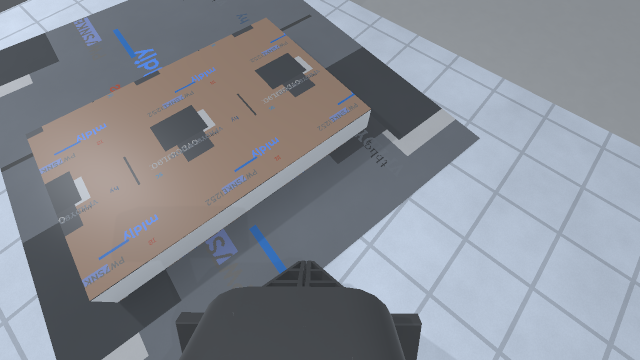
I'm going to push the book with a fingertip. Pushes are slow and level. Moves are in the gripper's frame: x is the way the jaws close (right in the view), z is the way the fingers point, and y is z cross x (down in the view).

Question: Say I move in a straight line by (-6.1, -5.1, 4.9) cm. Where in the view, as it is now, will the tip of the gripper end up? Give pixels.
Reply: (224, 164)

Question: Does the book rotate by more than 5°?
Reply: No.

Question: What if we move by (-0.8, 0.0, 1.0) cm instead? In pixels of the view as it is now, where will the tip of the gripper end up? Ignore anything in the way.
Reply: (294, 256)

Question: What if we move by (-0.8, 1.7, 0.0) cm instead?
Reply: (294, 288)
